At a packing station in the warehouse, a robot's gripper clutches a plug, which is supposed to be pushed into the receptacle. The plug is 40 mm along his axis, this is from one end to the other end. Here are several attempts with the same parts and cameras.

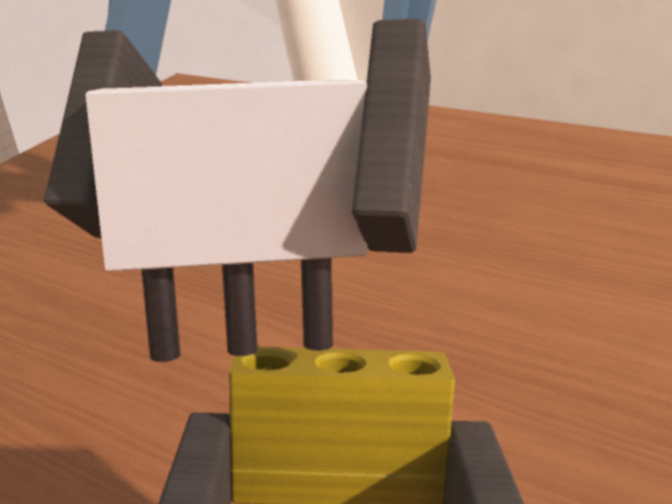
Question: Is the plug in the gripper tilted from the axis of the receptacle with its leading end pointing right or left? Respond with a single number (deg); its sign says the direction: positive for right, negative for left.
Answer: 3
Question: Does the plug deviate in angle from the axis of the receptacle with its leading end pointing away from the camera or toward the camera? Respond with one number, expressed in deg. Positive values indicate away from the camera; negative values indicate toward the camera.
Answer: 0
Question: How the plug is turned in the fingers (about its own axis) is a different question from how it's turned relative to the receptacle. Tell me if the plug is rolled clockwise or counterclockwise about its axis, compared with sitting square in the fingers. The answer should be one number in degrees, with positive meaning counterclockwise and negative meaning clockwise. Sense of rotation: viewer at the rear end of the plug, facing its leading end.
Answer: 22
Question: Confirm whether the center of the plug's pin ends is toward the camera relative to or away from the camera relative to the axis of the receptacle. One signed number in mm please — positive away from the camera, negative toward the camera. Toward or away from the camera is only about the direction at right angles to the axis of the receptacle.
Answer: -3.9
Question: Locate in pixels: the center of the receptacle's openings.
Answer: (340, 362)
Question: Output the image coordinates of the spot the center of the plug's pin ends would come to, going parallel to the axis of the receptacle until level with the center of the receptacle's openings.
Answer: (242, 370)
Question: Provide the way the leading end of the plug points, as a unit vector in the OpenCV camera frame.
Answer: [0.04, 0.96, 0.28]

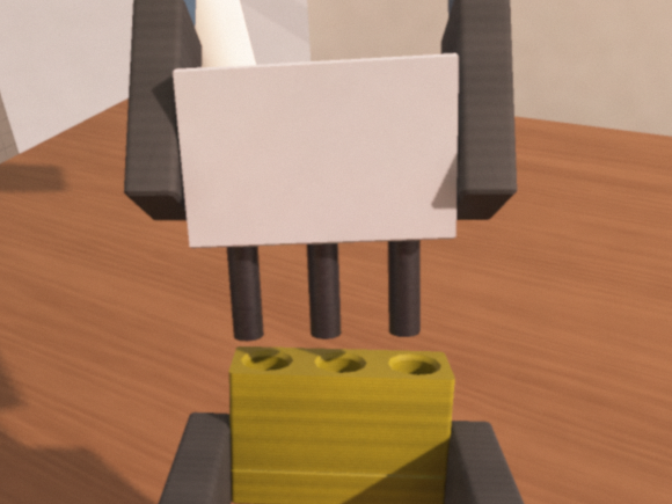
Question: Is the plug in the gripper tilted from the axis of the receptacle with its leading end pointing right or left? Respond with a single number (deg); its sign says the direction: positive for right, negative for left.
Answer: 4
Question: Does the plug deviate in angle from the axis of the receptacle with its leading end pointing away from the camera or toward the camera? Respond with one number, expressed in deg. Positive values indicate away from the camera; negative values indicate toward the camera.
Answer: 0
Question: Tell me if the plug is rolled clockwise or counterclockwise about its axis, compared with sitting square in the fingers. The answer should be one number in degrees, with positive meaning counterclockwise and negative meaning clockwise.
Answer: 0
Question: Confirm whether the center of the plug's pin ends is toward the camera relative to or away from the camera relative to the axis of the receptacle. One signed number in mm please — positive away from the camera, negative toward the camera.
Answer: -4.8
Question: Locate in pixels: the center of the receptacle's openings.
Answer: (340, 362)
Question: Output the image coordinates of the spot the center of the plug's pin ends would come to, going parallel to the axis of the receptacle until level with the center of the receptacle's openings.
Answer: (324, 373)
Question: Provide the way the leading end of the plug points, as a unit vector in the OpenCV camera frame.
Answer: [0.05, 0.96, 0.28]

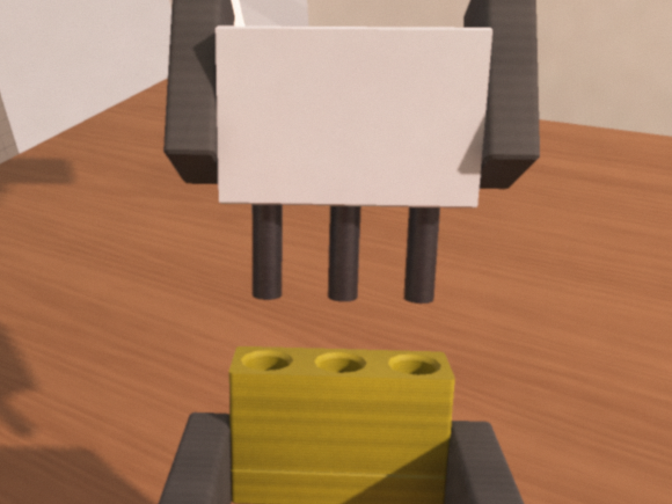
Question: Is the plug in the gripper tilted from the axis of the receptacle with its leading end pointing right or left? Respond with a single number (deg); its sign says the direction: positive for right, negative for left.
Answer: 0
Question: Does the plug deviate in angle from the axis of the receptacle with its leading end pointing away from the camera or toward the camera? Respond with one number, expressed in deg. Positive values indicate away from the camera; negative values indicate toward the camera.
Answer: 0
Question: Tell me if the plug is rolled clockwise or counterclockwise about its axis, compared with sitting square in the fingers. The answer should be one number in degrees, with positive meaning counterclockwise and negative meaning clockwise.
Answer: 0
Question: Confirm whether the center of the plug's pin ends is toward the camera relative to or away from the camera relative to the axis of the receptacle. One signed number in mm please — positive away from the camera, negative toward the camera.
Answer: 0.0
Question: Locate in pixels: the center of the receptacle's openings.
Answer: (340, 362)
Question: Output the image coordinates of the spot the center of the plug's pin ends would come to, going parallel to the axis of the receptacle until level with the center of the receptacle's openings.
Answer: (340, 362)
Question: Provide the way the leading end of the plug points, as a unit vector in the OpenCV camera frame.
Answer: [-0.01, 0.96, 0.28]

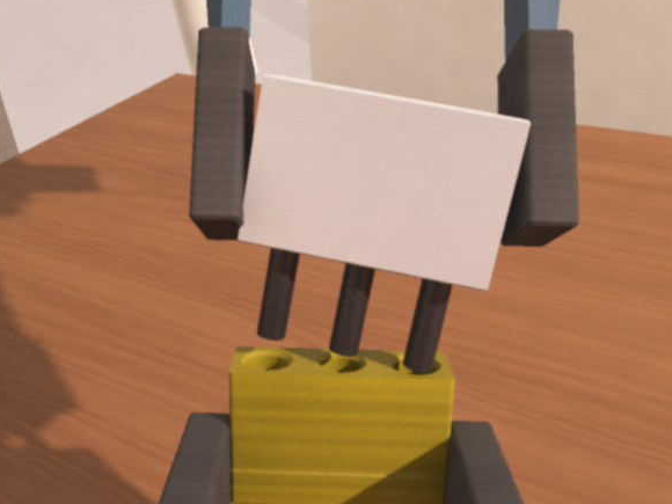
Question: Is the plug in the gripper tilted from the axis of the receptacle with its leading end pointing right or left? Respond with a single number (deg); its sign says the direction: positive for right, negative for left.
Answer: -9
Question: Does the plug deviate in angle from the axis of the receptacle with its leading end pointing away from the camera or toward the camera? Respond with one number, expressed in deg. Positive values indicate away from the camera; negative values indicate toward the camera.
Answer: -1
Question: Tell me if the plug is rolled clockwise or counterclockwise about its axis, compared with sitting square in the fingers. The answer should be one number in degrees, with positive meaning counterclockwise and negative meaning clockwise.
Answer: -6
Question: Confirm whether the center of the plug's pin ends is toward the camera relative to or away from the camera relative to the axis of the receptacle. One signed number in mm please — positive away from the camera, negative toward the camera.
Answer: -0.8
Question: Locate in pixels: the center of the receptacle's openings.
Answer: (340, 362)
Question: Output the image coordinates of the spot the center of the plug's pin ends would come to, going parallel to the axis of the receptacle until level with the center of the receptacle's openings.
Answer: (342, 364)
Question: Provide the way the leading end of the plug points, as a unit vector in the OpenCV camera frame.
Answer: [-0.17, 0.95, 0.27]

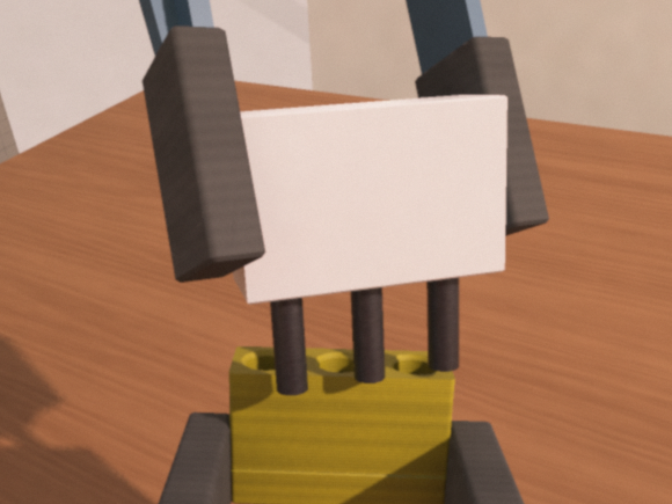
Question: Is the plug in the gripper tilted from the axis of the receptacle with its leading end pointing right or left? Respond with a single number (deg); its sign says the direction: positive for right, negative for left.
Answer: 4
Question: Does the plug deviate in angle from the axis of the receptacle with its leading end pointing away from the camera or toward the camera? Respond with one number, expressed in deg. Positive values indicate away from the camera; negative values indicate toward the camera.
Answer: -1
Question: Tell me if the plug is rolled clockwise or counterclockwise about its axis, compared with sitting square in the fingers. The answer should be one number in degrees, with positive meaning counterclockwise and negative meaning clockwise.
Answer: -14
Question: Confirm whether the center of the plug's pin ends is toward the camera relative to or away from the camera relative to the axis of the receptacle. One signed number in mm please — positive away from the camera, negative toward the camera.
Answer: -7.9
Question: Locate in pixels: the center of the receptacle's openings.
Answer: (340, 362)
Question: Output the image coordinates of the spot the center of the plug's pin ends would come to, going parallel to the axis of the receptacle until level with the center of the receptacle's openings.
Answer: (369, 384)
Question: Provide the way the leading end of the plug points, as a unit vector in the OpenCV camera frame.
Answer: [0.07, 0.96, 0.26]

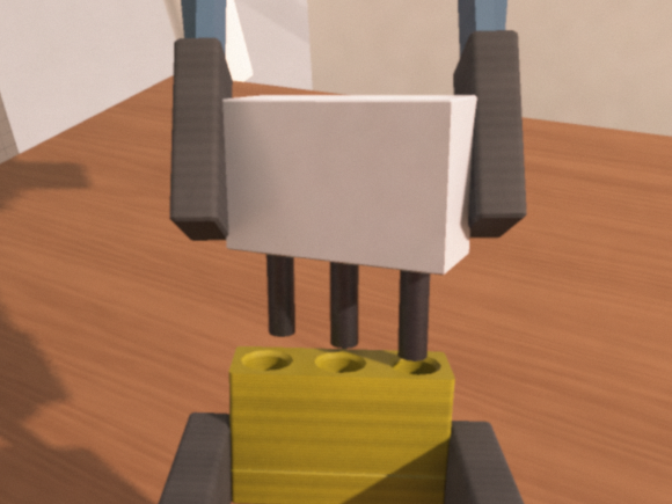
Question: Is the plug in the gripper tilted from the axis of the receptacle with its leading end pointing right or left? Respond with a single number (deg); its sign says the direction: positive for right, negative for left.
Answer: 2
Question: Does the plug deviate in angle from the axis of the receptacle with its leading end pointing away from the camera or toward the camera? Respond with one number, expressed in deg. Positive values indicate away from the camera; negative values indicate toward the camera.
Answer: 0
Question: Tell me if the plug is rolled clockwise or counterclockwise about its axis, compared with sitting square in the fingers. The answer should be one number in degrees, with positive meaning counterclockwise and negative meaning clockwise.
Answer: -26
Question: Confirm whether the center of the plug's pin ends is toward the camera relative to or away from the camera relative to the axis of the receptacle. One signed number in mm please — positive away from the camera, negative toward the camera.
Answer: 4.5
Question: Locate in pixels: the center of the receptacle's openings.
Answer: (340, 362)
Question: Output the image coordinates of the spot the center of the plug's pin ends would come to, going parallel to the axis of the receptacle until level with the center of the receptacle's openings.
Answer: (343, 351)
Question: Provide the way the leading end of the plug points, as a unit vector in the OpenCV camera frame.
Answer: [0.02, 0.96, 0.28]

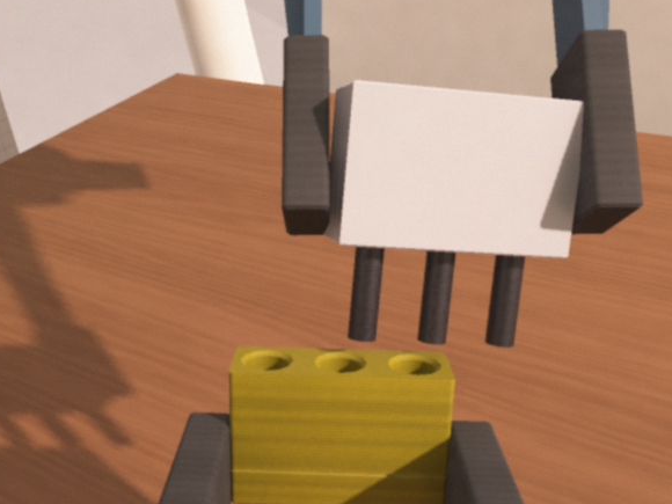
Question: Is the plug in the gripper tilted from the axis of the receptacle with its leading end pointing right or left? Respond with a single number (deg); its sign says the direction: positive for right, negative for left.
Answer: -3
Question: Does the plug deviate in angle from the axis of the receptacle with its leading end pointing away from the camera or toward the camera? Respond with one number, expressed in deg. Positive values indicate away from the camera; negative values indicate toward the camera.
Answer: -8
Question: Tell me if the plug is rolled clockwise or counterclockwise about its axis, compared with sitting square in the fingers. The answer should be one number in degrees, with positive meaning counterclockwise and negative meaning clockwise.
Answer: 11
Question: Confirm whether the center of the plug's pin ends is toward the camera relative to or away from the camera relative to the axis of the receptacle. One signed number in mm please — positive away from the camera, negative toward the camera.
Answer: 6.1
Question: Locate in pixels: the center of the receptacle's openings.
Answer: (340, 362)
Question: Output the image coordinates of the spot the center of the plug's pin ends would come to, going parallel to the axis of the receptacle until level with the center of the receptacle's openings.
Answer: (430, 353)
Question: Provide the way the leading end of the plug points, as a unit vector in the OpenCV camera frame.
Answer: [-0.07, 0.98, 0.16]

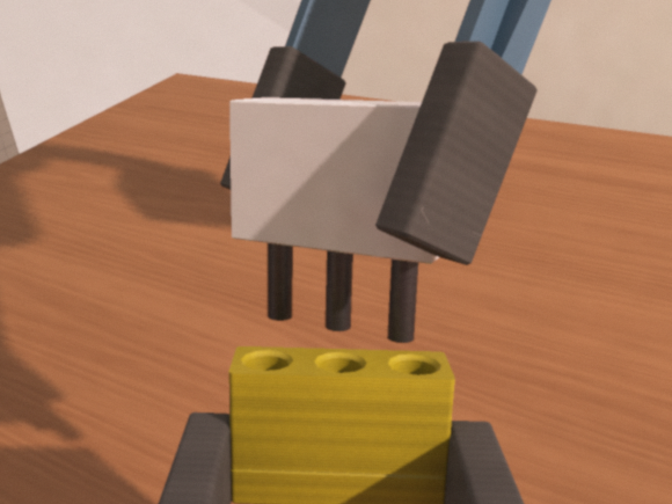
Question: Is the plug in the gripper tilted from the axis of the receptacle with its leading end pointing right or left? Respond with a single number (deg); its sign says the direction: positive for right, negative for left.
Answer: 0
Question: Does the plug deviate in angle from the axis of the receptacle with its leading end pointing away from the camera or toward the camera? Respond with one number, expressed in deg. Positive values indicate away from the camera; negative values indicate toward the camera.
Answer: 0
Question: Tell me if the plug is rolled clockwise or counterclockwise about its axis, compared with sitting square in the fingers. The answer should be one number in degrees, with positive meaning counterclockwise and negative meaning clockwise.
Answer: 28
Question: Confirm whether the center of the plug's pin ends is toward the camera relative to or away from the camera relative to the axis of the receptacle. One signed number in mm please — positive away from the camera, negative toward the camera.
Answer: 15.3
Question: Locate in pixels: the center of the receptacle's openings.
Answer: (340, 362)
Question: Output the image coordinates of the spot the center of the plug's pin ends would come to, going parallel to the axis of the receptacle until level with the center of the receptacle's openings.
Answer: (337, 328)
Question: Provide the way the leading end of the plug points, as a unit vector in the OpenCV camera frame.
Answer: [-0.01, 0.96, 0.28]
